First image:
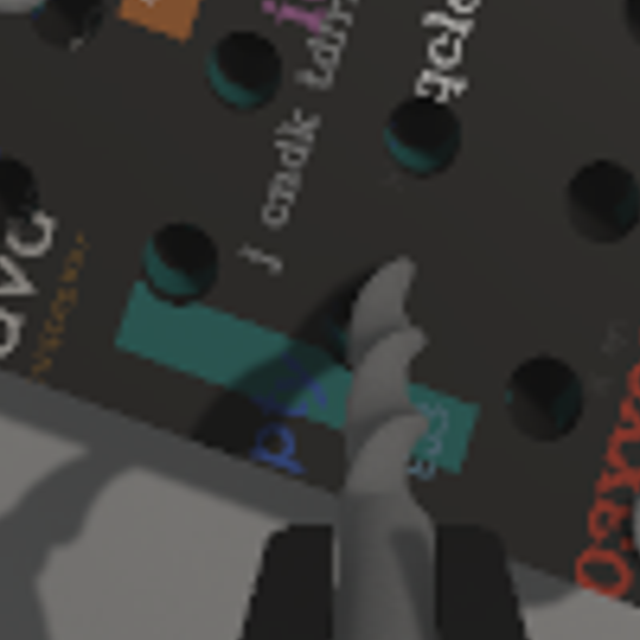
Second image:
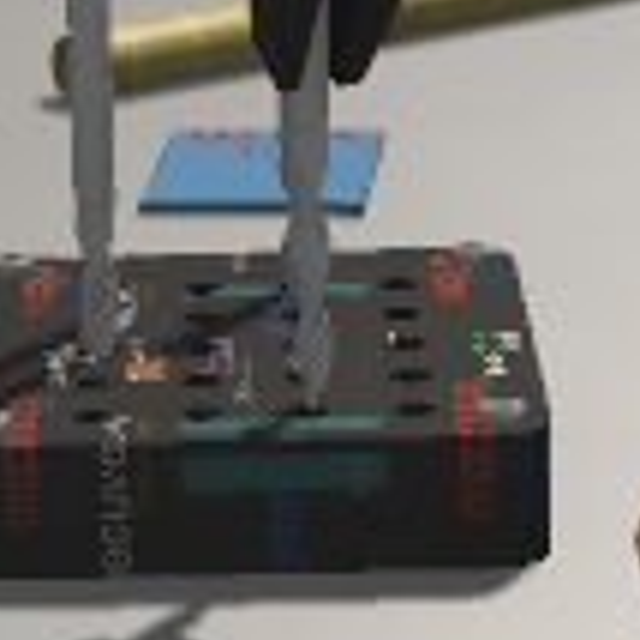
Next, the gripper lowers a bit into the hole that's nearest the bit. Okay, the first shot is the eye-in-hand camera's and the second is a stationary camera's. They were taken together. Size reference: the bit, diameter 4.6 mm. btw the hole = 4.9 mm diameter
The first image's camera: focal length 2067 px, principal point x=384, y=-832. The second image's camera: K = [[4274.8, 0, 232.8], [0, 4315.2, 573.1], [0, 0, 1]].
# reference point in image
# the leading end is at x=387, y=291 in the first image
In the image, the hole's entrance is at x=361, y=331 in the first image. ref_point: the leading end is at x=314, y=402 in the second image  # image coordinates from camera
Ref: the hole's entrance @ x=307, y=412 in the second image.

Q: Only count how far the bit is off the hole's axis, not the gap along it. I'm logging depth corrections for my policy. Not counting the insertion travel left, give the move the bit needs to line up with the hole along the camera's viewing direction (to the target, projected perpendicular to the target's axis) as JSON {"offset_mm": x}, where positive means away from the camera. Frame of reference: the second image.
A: {"offset_mm": -2.8}
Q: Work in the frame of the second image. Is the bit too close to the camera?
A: No.
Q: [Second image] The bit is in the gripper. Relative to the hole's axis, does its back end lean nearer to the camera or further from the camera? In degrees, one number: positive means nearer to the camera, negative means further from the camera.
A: 0.3
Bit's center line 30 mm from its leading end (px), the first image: x=385, y=519
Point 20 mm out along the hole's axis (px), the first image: x=356, y=475
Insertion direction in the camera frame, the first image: [0.00, 0.17, 0.98]
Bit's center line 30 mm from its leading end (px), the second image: x=309, y=142
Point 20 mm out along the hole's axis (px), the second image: x=304, y=238
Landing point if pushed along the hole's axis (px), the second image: x=314, y=404
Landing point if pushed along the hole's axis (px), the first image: x=387, y=290
